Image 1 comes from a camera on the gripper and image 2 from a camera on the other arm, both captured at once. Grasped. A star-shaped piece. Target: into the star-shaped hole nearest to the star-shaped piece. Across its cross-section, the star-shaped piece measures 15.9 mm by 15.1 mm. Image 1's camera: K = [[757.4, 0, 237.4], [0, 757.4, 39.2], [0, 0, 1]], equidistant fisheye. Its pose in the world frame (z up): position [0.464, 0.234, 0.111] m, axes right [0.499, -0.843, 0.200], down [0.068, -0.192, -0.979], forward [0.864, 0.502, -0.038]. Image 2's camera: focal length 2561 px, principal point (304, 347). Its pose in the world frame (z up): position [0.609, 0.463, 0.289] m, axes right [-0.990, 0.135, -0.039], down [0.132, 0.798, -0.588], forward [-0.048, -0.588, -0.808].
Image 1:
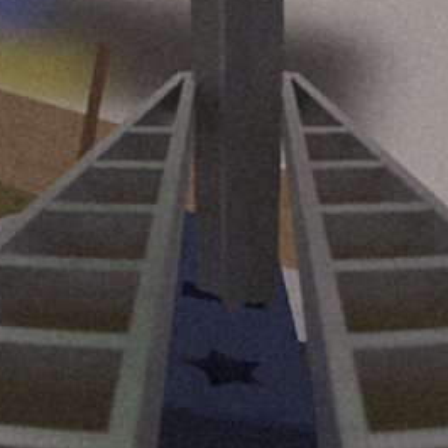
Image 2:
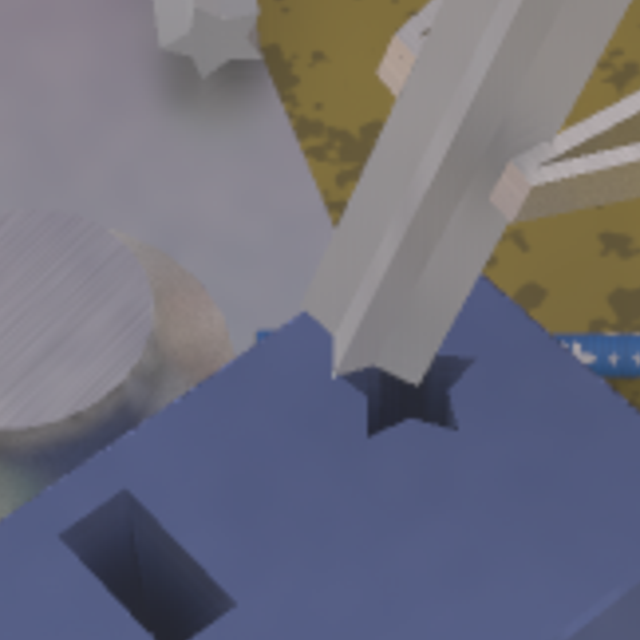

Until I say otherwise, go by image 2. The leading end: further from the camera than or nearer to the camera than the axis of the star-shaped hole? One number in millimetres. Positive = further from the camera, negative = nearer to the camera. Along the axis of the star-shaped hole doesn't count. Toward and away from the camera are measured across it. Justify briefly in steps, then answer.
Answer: Image 2: leading end at (370, 331), star-shaped hole at (406, 383)
Image 1: leading end at (240, 288), star-shaped hole at (226, 368)
Let g be the gap along the axis, d the offset away from image 2's camera, and s the offset to the right in image 2
s ≈ -4.0 mm
In image 2 it looks 5.8 mm out along the axis: 0.58 g + 0.82 d + 0.01 s = 5.8
In image 1 it looks 15.8 mm out along the axis: 0.89 g - 0.25 d - 0.37 s = 15.8
Solving: g = 15.1 mm, d = -3.6 mm
So: -3.6
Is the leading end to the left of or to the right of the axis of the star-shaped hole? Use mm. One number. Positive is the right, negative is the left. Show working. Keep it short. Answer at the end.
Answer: Leading end at (370, 331), star-shaped hole at (406, 383)
Gap along the axis ≈ 15.0 mm
Pushed straight in, it lands at (373, 408)
Its miss has a component of 34.2 px to the left
Scale that way ≈ 8.59 px/mm
Offset = 34.2 / 8.59 = 4.0 mm
So: -4.0
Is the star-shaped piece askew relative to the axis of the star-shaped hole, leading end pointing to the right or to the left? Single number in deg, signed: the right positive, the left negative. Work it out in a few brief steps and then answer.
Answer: Leading end at (370, 331)
50 mm back along its center line: (522, 35)
If it were straight, that would be at (360, 20)
The difference has a component of 161.7 px to the right
At about 10.45 px/mm, that's 161.7 / 10.45 = 15.5 mm
Its back end leans asin(15.5 / 50) = 18° that way, so its leading end points to the left
So: -18
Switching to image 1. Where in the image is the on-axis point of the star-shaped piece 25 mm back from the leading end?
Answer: (241, 173)
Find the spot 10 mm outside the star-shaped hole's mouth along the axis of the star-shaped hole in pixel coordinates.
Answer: (236, 323)
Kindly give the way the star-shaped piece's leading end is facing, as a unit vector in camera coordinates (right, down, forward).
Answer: [0.00, 0.96, 0.28]
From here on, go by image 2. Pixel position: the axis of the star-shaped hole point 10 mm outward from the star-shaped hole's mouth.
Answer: (406, 332)
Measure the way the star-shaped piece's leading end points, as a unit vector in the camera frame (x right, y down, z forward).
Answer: [-0.27, 0.56, 0.78]
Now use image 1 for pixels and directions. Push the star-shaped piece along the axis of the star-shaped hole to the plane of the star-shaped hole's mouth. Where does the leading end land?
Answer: (225, 356)
